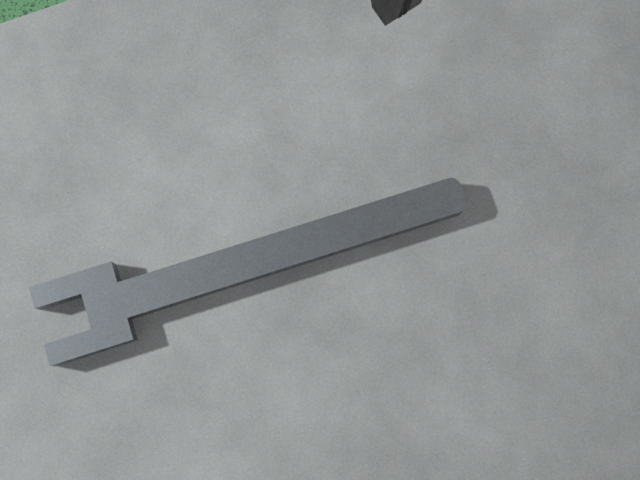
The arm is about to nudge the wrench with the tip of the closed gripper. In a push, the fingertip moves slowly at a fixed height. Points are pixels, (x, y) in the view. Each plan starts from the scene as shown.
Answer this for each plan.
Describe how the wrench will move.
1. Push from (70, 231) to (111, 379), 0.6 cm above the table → It slides, and turns counterclockwise by about 25° (seen from above).
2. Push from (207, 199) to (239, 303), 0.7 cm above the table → It slides, and turns counterclockwise by about 15° (seen from above).
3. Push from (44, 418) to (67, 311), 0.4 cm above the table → It slides, and turns clockwise by about 10° (seen from above).
